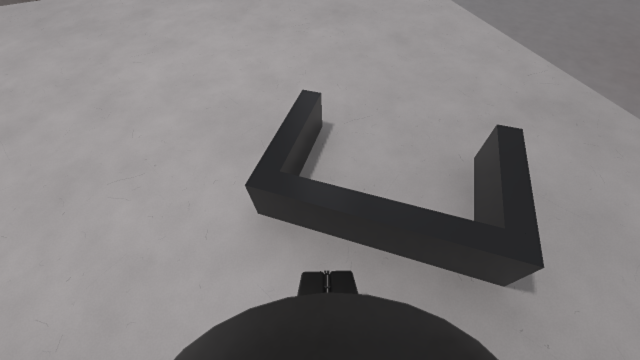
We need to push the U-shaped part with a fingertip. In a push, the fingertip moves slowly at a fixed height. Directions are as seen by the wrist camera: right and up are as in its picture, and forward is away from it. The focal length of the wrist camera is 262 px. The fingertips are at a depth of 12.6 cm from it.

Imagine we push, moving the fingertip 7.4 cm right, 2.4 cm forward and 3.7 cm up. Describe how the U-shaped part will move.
It slides, and turns counterclockwise by about 20° (seen from above).

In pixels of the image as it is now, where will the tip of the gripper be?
(455, 201)

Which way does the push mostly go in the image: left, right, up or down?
right

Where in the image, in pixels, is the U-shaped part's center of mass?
(382, 190)

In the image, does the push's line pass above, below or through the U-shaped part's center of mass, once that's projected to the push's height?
Below it

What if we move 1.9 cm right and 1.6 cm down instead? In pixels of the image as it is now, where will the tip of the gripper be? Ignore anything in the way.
(367, 316)

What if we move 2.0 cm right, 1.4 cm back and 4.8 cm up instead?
(374, 185)

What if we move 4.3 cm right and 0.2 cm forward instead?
(415, 281)
